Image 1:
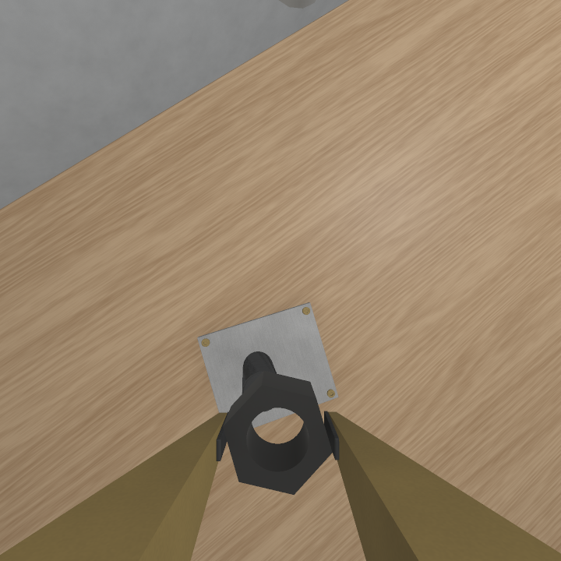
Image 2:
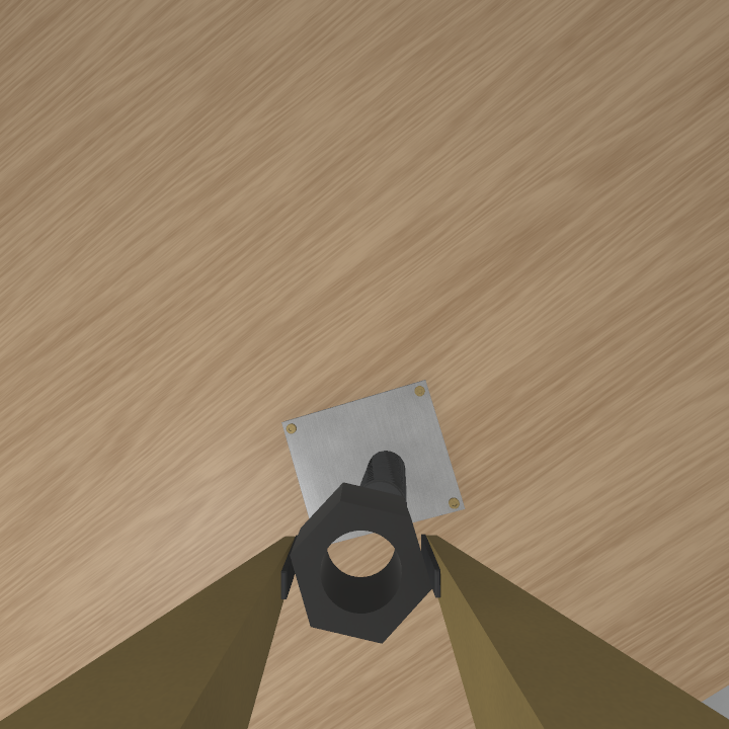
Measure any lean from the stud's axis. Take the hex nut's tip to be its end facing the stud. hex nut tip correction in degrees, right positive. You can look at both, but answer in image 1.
-6
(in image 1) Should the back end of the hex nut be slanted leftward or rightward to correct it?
It should be slanted rightward.
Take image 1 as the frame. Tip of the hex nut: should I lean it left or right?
Left.
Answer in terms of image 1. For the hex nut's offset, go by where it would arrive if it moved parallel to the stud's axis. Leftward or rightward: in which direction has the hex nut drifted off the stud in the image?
Rightward
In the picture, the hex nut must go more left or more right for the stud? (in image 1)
More left
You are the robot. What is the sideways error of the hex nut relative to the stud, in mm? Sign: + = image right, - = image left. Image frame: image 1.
+5 mm
